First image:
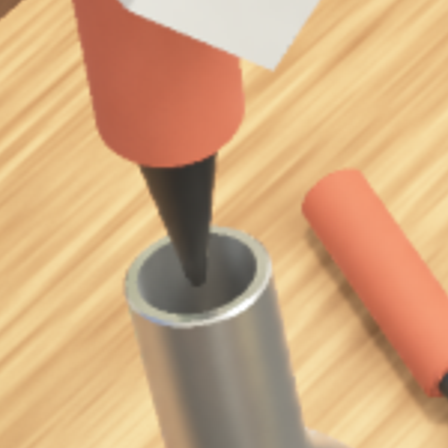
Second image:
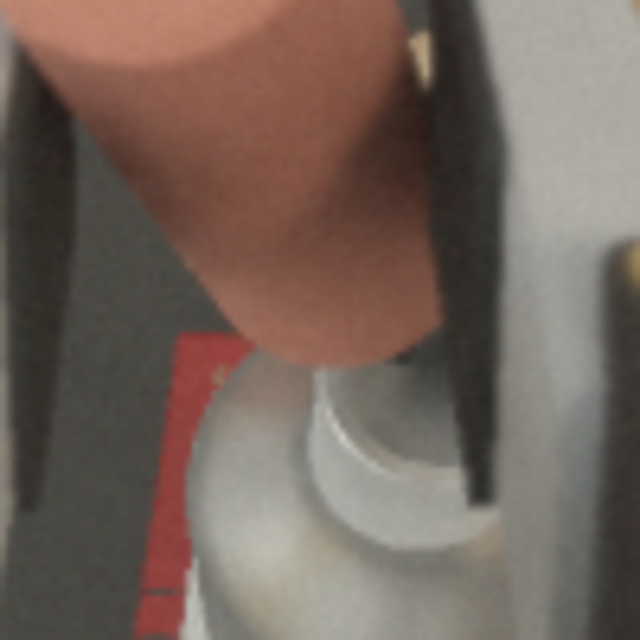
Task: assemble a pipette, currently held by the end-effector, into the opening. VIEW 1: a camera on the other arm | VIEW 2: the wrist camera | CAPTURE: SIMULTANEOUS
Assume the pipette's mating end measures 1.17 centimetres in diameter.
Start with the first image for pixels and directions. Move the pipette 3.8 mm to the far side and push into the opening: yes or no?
No. Tilt the pipette's tail end 3° left and 10° to the far side, pivoting on its leading end. Then make that move, and slide it straight in.
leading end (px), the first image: (196, 279)
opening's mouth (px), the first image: (196, 273)
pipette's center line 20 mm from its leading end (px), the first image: (179, 172)
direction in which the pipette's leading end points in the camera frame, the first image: [0.10, 0.59, 0.80]
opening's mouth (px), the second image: (444, 371)
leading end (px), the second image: (398, 350)
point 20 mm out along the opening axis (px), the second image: (464, 308)
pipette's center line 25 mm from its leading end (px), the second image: (351, 265)
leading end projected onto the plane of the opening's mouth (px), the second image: (397, 356)
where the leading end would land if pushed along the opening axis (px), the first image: (199, 292)
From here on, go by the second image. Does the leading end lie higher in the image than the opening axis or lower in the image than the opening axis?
higher
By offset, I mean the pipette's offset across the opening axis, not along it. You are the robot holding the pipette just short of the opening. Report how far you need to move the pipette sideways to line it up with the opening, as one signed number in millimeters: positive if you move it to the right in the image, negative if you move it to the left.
+3.6 mm
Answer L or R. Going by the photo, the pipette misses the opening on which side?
L
